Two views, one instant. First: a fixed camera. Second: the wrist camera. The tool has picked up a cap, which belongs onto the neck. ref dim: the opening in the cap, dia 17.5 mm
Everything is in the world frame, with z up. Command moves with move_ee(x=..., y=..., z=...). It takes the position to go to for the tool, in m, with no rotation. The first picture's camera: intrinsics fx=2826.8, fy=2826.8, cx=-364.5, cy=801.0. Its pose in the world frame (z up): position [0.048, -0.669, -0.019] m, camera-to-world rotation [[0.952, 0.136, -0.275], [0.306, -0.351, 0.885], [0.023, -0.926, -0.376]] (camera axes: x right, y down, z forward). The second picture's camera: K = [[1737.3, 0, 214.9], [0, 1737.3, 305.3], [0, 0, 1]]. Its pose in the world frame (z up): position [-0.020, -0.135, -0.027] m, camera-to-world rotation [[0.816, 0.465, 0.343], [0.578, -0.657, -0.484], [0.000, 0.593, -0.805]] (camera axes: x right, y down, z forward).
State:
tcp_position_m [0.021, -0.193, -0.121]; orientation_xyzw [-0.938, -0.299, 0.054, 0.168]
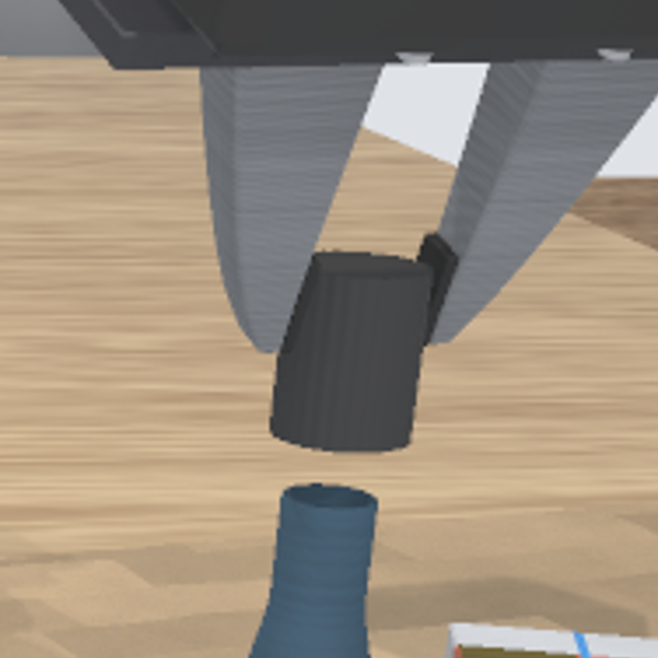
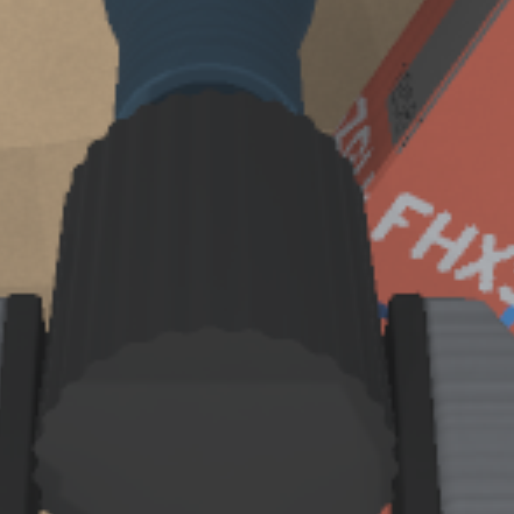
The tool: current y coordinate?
-0.193
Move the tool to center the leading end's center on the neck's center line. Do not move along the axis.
move_ee(x=0.021, y=-0.193, z=-0.121)
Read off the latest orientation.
[-0.938, -0.299, 0.054, 0.168]
